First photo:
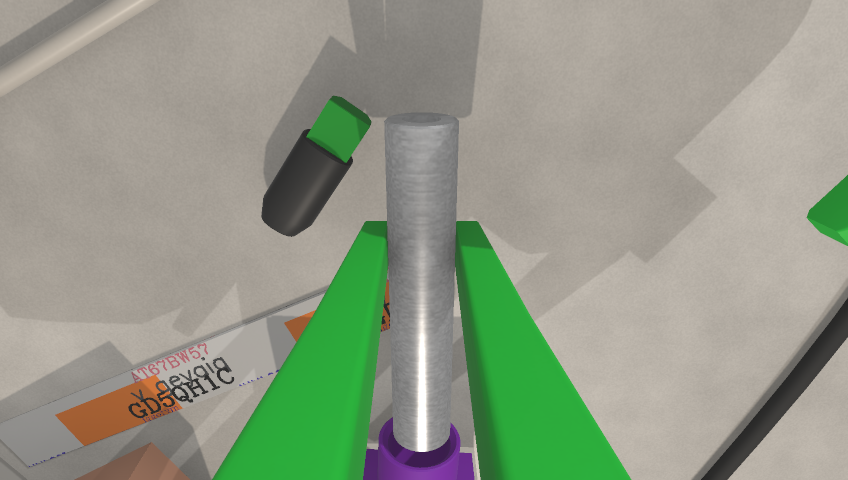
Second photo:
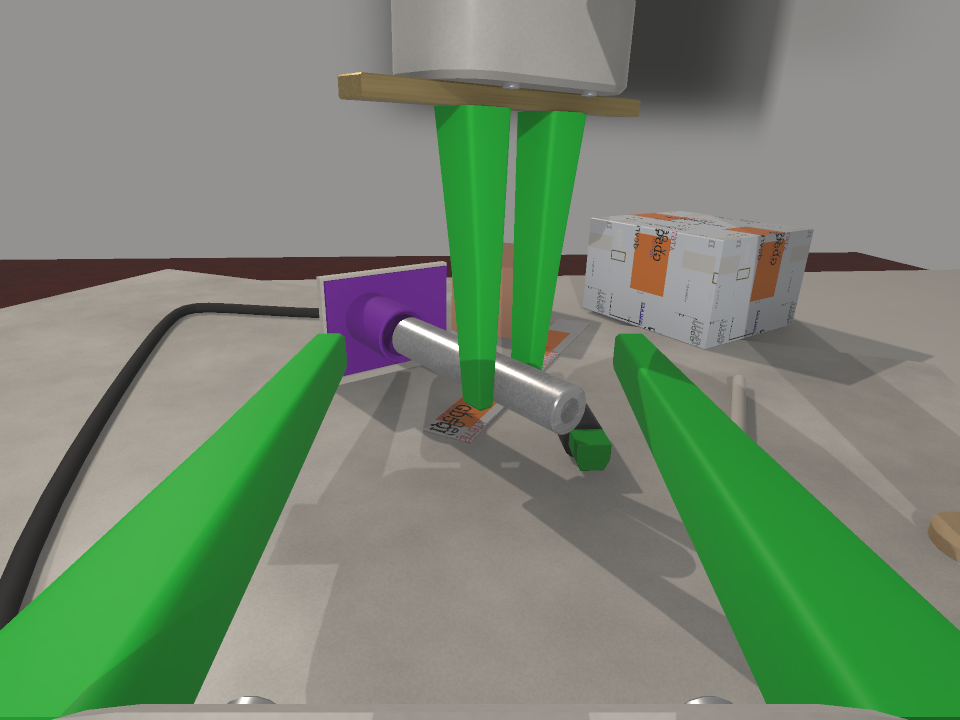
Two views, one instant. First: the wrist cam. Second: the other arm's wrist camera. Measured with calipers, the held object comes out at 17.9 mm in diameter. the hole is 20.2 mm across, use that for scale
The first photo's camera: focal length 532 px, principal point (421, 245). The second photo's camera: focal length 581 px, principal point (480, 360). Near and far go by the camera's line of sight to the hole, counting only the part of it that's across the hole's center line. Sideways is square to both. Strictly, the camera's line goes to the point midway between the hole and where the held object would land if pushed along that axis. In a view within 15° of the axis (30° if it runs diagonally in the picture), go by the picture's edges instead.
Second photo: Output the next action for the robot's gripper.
Swing the held object's back end 2° toward the camera, pivoting on its leading end. Move the held object 1 mm down in the image and 1 mm away from the camera. Then slide it straight in.
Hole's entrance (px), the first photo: (419, 438)
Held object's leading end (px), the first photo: (421, 429)
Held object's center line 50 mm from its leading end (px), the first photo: (421, 290)
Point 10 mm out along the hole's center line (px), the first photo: (421, 413)
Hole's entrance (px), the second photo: (404, 336)
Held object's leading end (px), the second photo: (409, 336)
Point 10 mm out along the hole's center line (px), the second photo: (415, 342)
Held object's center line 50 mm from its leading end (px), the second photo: (480, 369)
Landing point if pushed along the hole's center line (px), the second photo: (403, 333)
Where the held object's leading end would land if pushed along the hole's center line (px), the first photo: (420, 441)
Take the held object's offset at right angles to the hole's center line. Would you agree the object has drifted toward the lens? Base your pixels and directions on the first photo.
Yes
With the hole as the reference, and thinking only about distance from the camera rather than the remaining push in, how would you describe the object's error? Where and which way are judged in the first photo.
Closer to the camera than the target
